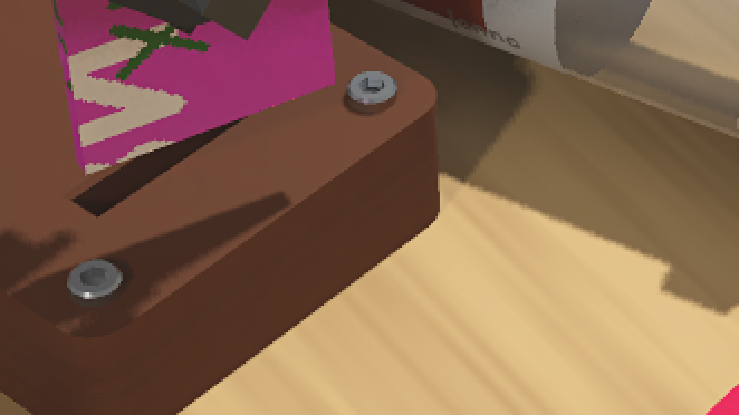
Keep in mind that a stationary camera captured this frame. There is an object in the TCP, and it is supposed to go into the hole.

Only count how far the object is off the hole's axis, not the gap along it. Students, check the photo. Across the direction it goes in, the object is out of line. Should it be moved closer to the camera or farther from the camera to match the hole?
Farther
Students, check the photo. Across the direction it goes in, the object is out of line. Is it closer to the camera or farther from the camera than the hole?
Closer
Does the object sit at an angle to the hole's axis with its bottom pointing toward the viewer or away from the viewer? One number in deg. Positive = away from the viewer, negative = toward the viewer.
0
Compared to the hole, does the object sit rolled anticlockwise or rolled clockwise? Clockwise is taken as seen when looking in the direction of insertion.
Clockwise
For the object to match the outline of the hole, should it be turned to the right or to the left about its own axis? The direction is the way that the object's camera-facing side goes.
Right
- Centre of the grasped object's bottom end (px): (208, 123)
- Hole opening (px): (186, 135)
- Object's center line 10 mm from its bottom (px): (197, 36)
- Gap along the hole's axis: 11 mm
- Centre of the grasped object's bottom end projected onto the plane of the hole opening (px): (216, 210)
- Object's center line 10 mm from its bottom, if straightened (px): (200, 35)
